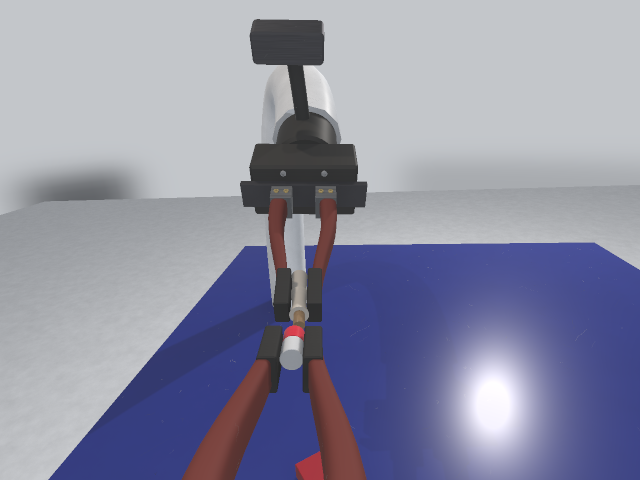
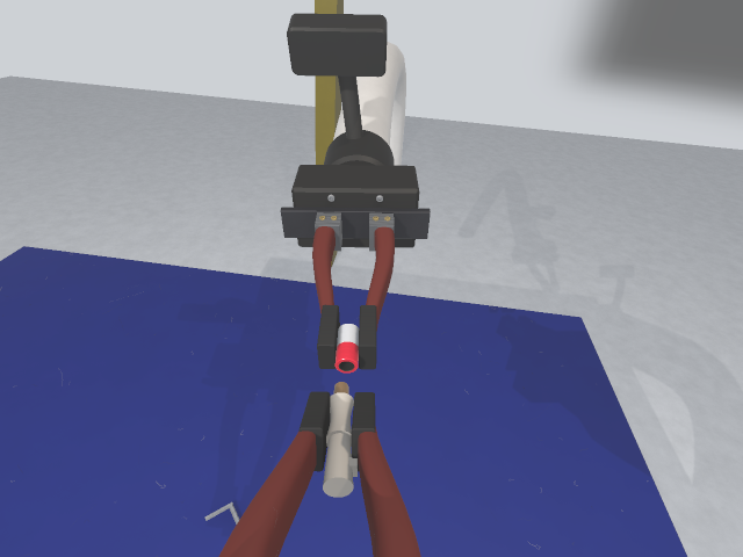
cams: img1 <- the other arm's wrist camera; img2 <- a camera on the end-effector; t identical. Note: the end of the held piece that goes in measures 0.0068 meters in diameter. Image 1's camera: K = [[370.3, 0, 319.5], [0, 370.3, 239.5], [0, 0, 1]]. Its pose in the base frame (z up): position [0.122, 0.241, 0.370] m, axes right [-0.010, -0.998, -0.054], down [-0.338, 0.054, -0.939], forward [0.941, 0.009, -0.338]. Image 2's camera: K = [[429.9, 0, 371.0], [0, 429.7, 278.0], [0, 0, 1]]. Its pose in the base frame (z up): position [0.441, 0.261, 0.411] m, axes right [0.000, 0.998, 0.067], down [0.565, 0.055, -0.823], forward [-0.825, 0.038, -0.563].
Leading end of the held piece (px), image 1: (299,325)
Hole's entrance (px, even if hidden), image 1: (294,334)
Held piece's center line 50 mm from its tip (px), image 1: (299,278)
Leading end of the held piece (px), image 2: (341,387)
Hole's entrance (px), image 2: (346,366)
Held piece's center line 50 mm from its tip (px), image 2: (338,480)
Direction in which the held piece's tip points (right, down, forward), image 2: [-0.04, -0.47, 0.88]
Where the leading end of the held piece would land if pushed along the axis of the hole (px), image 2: (342,367)
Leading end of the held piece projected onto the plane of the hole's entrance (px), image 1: (298,336)
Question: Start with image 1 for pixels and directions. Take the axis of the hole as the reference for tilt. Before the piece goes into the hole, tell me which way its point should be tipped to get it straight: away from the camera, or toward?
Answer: Toward
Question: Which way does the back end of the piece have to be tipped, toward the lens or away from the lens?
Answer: Away from the lens
